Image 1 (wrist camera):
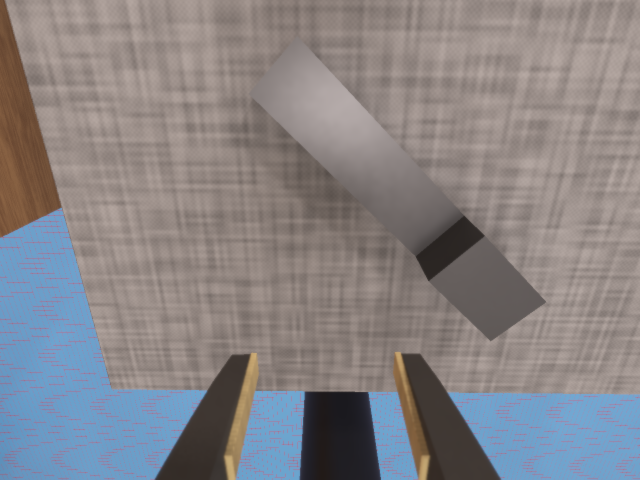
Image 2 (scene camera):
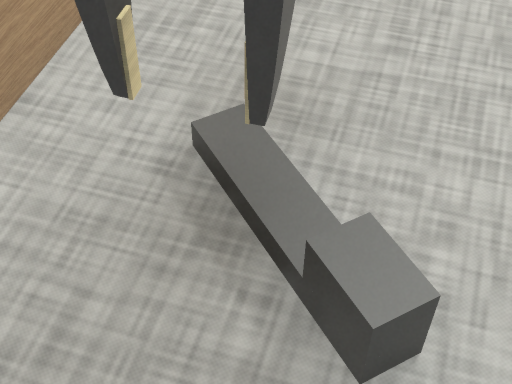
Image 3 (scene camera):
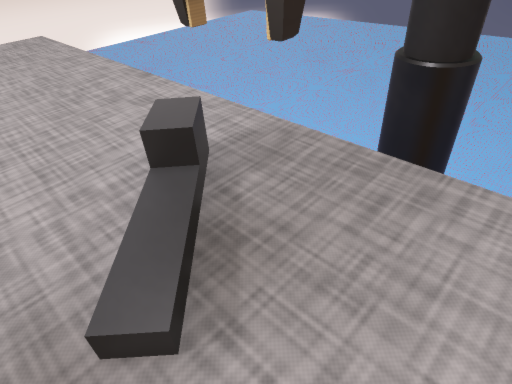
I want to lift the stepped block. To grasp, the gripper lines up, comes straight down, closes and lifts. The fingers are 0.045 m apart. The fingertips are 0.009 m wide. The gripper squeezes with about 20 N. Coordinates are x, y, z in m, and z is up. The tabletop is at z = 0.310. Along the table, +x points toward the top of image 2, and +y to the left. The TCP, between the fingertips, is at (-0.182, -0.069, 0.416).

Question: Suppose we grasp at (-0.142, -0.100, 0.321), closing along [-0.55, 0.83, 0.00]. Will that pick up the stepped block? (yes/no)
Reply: yes
